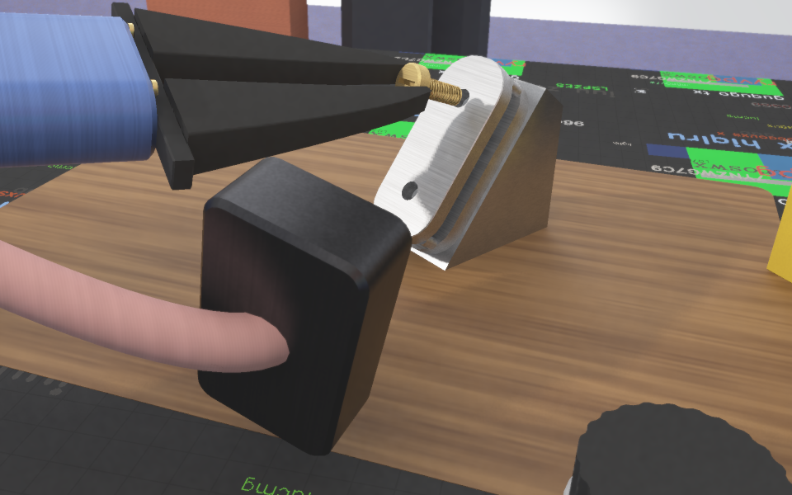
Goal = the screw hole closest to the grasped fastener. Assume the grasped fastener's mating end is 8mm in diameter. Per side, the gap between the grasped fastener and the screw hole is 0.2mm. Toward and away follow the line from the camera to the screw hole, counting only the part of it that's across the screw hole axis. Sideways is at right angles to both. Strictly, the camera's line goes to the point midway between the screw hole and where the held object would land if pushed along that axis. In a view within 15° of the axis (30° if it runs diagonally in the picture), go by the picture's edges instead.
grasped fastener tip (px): (455, 96)
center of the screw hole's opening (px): (460, 98)
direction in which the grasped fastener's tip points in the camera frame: [0.78, 0.09, 0.62]
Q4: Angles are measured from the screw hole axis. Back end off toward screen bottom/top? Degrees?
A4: Toward screen bottom, 17°
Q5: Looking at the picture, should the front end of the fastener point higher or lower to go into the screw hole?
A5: lower
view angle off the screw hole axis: 44 degrees
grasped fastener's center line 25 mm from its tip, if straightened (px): (419, 66)
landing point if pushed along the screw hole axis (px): (465, 104)
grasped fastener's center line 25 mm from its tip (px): (407, 82)
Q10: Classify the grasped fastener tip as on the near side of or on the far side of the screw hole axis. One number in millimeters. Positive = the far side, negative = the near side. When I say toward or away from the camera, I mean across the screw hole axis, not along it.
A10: -4
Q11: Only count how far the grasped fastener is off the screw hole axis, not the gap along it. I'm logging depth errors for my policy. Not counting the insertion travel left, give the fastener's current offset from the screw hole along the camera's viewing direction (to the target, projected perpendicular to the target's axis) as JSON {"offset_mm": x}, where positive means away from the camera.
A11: {"offset_mm": -4}
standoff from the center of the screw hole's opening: 7 mm
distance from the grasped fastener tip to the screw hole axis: 4 mm
